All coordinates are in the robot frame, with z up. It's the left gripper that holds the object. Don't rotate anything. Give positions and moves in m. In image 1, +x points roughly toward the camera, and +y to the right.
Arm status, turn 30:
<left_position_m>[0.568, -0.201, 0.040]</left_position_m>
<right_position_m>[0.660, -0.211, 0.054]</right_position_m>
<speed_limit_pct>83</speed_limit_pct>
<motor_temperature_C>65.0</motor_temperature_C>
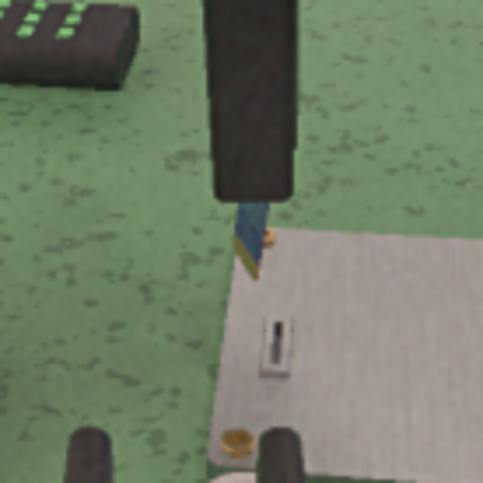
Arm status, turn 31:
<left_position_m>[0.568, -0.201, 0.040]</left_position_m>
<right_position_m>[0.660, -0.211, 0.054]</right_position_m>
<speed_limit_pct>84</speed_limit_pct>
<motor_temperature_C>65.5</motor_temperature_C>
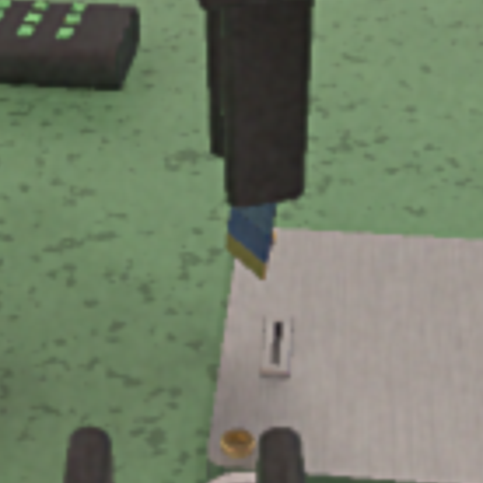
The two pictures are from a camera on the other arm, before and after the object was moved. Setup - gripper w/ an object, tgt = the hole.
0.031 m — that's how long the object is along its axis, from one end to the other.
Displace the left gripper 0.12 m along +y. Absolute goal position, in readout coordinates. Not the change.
[0.568, -0.081, 0.040]
